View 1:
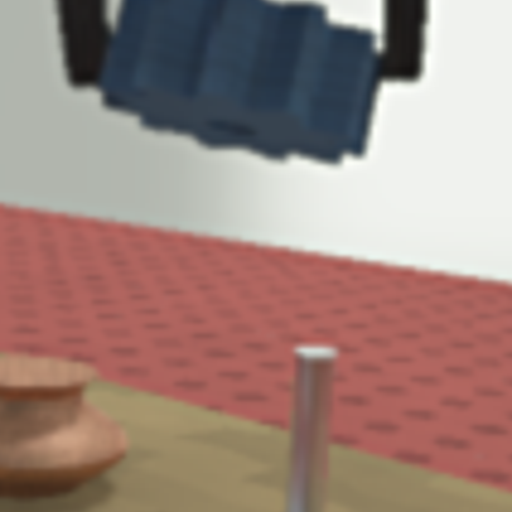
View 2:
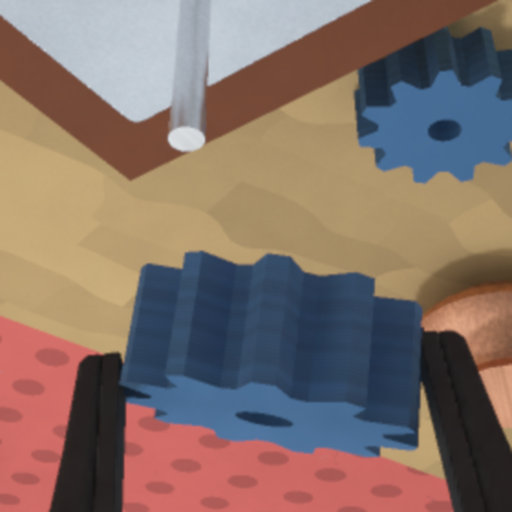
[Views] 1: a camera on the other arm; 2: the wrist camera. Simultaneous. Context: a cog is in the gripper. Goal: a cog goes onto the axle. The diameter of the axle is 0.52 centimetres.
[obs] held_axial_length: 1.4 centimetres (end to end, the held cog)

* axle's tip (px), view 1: (315, 351)
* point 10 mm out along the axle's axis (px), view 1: (321, 272)
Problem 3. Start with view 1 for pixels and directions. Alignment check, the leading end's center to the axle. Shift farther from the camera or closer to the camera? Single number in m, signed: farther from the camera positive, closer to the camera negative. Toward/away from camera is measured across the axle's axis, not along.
0.0005
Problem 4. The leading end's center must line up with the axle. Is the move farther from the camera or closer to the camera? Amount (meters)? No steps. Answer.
0.0005 m farther
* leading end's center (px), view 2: (277, 303)
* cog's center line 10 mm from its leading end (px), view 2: (267, 387)
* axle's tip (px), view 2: (186, 139)
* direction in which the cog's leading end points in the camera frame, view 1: [-0.21, 0.96, -0.20]
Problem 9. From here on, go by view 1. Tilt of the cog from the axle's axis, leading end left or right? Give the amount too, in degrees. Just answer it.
8 degrees left
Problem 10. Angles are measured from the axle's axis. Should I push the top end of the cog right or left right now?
Left
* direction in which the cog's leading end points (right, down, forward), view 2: [0.19, -0.86, 0.48]
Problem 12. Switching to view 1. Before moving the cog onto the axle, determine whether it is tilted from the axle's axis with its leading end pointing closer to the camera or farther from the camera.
closer
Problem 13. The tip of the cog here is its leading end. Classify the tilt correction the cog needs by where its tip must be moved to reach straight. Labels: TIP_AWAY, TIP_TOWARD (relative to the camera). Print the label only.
TIP_AWAY
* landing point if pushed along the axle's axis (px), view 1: (216, 345)
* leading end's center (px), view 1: (231, 128)
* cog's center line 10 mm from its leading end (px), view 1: (248, 51)
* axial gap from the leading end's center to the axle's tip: 0.0272 m
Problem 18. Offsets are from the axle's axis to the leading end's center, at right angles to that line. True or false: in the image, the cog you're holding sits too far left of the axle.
True
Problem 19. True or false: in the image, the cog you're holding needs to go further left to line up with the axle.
False
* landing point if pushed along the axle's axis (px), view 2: (275, 132)
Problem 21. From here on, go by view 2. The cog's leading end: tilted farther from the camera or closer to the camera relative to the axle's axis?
closer
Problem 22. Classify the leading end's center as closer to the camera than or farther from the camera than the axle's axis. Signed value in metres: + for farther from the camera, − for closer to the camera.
-0.0022
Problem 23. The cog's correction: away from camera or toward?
Away from the camera.
